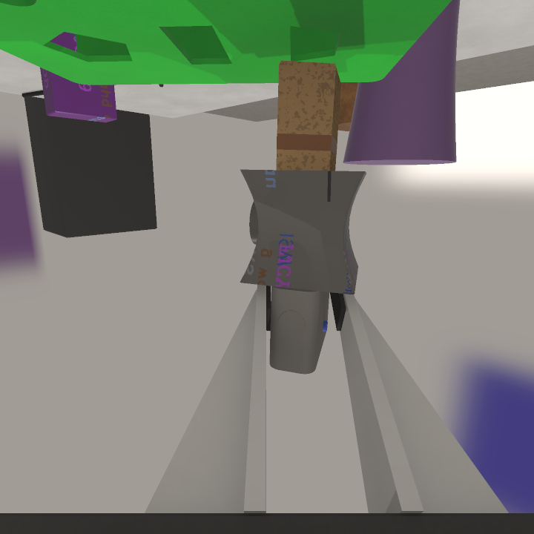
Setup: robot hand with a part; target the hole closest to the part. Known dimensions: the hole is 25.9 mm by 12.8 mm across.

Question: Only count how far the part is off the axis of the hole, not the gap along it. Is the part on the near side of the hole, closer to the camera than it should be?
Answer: Yes
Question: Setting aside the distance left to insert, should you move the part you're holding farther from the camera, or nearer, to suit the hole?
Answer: Farther
